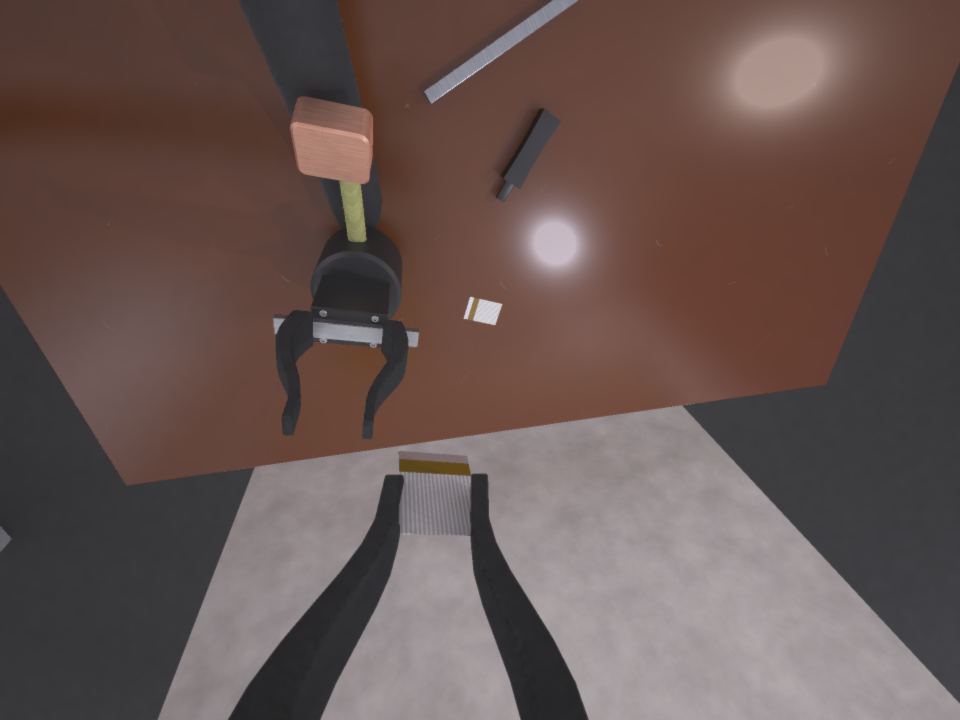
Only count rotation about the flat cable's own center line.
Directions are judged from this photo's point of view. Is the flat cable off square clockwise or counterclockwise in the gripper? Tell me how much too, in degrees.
Clockwise, 14°

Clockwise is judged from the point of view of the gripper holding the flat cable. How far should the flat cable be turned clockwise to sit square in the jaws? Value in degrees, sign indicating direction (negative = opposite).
-14
